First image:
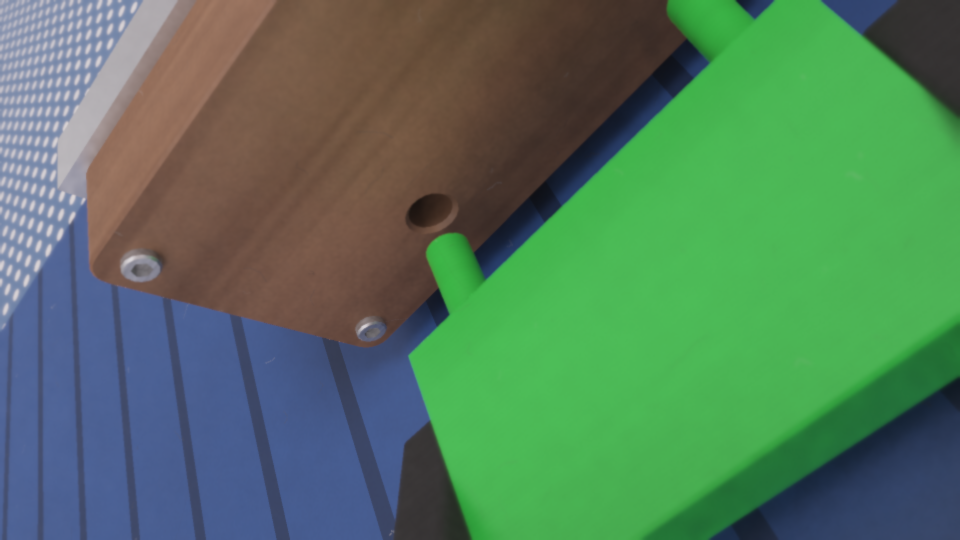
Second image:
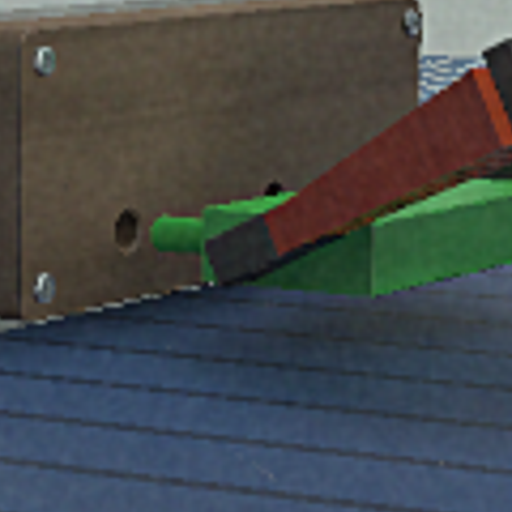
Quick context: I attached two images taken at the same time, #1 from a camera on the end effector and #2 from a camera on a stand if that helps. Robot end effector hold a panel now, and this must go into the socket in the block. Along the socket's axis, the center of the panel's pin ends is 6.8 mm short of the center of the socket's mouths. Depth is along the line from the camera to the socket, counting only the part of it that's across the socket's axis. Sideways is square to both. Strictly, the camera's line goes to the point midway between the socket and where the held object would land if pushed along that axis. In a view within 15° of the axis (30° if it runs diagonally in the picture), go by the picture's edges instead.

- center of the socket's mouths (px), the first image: [536, 101]
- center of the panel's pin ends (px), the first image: [556, 132]
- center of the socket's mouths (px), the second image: [204, 216]
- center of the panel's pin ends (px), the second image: [234, 219]
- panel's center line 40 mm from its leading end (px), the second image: [421, 234]
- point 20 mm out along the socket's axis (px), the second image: [294, 224]
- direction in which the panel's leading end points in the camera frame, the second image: [-0.87, -0.02, 0.49]
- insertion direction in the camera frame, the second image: [-0.88, -0.02, 0.48]
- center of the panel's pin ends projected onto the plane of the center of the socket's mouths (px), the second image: [204, 216]
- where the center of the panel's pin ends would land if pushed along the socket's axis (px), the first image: [536, 102]
